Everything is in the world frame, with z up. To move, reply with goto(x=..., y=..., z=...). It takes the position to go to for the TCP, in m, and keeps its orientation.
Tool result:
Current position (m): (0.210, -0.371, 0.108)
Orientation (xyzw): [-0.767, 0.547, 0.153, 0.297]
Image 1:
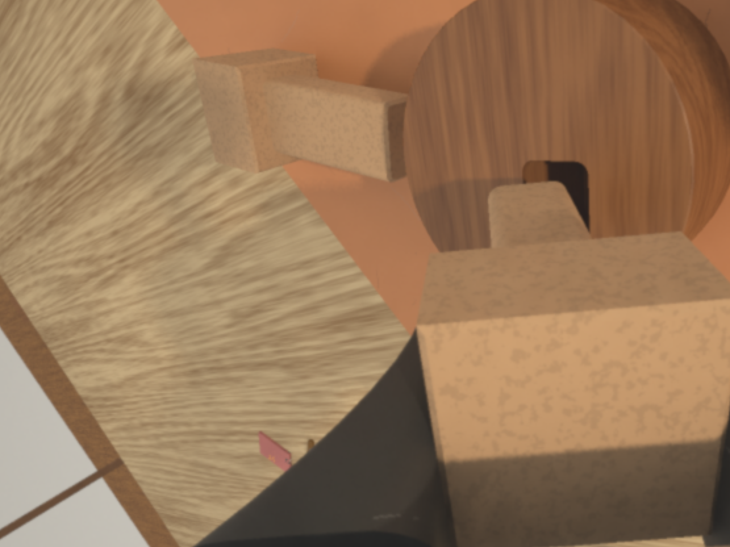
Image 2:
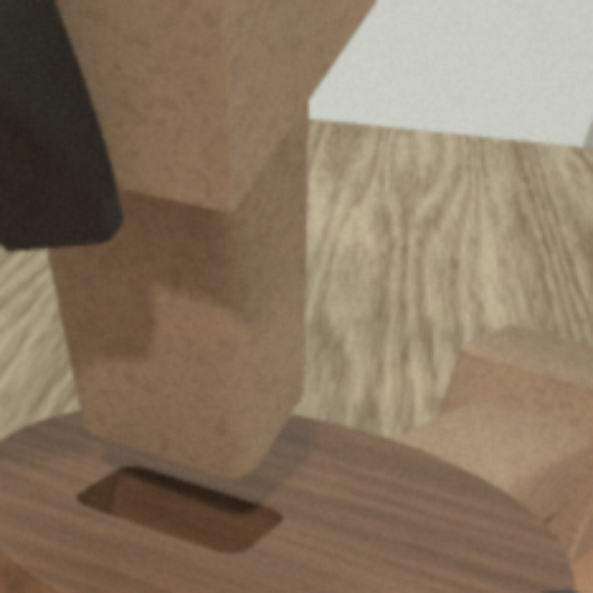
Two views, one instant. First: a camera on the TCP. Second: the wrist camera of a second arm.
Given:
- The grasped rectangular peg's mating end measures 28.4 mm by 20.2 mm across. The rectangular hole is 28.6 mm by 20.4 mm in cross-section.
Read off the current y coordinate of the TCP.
-0.371 m
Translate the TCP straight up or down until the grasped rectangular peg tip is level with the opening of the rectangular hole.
goto(x=0.210, y=-0.371, z=0.092)
